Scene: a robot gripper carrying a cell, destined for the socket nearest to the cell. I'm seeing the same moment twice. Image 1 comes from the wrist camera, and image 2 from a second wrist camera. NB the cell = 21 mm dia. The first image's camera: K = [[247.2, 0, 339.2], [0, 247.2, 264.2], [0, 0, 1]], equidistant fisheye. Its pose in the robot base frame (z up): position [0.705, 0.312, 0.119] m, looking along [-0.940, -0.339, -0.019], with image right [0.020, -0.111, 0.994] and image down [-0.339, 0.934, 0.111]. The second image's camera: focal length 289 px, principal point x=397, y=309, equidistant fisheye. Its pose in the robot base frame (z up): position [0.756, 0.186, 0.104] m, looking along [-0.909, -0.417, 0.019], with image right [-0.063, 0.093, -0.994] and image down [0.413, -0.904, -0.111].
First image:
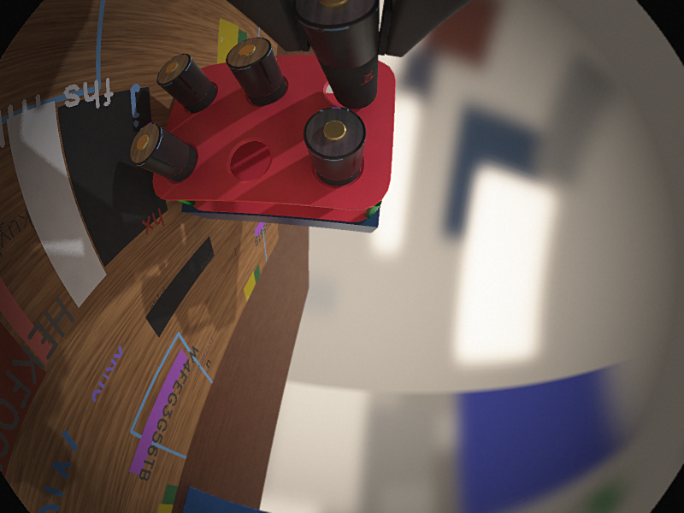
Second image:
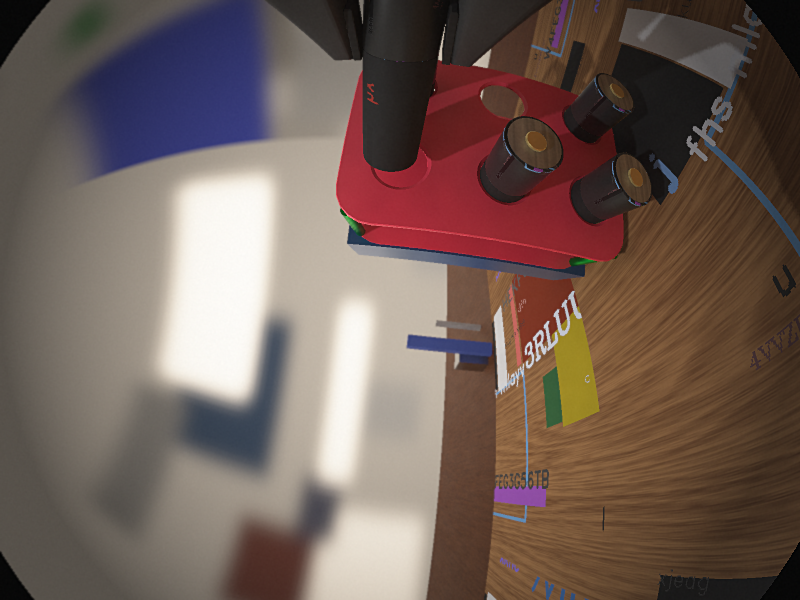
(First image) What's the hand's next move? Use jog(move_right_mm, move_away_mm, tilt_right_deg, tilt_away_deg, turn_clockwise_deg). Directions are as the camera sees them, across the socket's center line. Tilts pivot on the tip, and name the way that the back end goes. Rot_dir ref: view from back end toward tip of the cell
jog(-4.1, 2.6, 5, 17, 0)
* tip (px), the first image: x=355, y=90
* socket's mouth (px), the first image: x=347, y=89
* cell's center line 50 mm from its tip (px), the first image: x=344, y=37
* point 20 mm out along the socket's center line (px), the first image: x=347, y=64
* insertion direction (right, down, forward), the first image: [0.02, -0.04, 1.00]
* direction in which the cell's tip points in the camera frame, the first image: [0.13, -0.32, 0.94]
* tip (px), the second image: x=390, y=153
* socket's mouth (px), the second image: x=400, y=162
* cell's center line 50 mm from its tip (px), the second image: x=402, y=35
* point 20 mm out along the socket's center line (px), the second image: x=400, y=136
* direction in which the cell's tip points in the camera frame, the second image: [-0.08, 0.24, 0.97]
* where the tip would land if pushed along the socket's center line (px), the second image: x=390, y=156
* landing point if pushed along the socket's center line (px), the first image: x=355, y=93
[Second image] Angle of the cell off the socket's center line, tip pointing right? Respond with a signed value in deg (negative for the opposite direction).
-7
